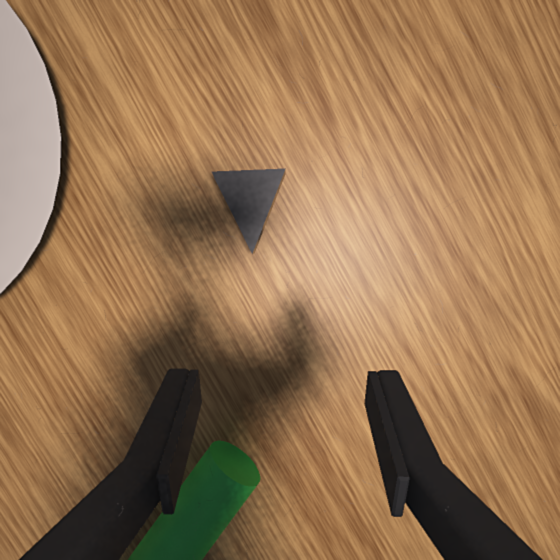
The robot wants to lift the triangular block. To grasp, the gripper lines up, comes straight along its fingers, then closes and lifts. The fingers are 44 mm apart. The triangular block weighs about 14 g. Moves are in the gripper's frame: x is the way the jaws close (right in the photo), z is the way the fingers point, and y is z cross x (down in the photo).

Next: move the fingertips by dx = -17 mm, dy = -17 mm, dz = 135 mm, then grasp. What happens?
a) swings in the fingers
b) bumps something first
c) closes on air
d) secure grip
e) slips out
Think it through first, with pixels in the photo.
Open fingertips: (211, 195) and (293, 195)
Their height above the table: 10 mm
Way in: clear.
The fingers overlap it by 12 mm from their tips.
Width at the pads: 31 mm
Once gripped, the pads press on it about 25° from head-on.
Weight: about 14 g
Center of mass: (251, 200)
The pads can hold that.
Answer: d
